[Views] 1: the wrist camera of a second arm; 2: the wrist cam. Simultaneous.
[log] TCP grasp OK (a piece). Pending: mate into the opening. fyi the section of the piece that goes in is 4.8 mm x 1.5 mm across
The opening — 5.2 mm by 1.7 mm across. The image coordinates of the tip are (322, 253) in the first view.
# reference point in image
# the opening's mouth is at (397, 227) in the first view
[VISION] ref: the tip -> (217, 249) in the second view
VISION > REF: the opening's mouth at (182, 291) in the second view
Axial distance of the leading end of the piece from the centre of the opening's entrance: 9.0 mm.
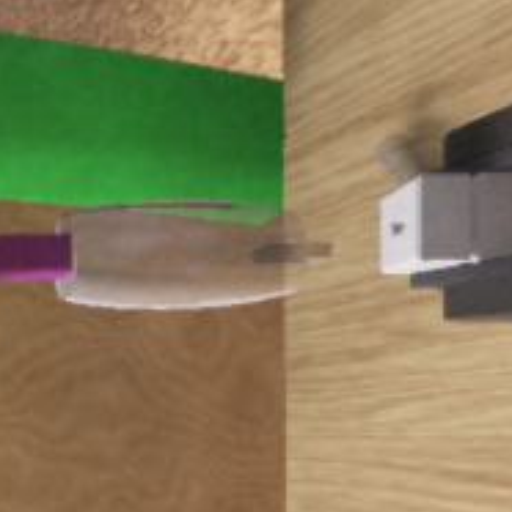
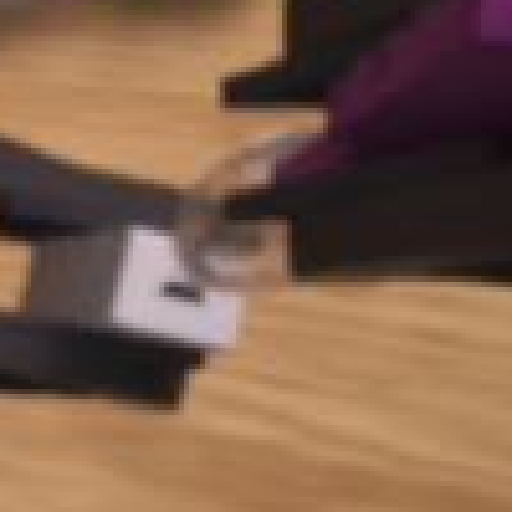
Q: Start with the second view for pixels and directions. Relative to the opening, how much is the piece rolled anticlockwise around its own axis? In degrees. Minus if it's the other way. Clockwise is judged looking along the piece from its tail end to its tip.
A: 3
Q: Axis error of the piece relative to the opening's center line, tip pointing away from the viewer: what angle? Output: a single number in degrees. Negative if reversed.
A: 16
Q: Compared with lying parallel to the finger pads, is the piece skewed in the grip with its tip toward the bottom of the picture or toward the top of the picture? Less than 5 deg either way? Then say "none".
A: none
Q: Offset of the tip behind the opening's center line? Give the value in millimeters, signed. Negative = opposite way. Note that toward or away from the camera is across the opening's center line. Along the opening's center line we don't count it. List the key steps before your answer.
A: The second view: tip at (217, 249), opening at (182, 291)
The first view: tip at (322, 253), opening at (397, 227)
Let g be the gap along the axis, d the offset away from the second view's camera, and s the offset downward in the second view
s ≈ -3.6 mm
In the second view it looks 2.9 mm out along the axis: 0.46 g + 0.89 d + 0.02 s = 2.9
In the first view it looks 7.7 mm out along the axis: 0.95 g + 0.28 d + 0.13 s = 7.7
Solving: g = 9.0 mm, d = -1.3 mm
Answer: -1.3
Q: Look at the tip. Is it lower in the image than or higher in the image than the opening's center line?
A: higher
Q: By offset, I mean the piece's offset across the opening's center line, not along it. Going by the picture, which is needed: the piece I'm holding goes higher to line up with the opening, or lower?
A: lower
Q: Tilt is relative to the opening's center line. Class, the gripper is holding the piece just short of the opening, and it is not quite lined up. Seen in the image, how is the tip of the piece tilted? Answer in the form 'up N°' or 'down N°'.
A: down 6°
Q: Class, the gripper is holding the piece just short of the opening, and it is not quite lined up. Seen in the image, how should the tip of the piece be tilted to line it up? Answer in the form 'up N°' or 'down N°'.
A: up 6°
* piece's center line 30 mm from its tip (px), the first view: (62, 257)
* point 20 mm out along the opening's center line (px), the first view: (220, 230)
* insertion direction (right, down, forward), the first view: [1.00, -0.01, -0.05]
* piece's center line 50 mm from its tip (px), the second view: (410, 134)
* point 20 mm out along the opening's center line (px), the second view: (300, 286)
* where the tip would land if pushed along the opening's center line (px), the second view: (168, 253)
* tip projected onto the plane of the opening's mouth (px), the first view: (404, 252)
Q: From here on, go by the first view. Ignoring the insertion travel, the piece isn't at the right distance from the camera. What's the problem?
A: It's too close to the camera.
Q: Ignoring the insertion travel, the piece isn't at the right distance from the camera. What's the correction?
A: Move it farther from the camera.
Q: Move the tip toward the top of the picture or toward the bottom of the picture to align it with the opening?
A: up
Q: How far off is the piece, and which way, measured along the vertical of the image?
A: 2.8 mm toward the bottom
